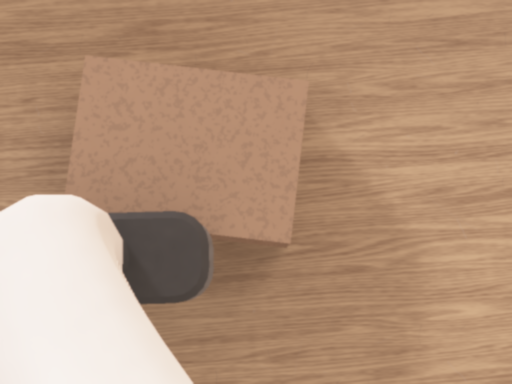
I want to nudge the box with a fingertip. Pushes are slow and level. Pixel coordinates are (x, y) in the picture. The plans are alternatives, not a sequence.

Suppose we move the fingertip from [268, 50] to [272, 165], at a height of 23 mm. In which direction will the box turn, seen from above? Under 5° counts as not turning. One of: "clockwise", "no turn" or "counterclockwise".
clockwise

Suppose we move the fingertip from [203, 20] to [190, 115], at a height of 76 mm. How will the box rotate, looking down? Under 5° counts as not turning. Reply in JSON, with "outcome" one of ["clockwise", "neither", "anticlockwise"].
{"outcome": "neither"}
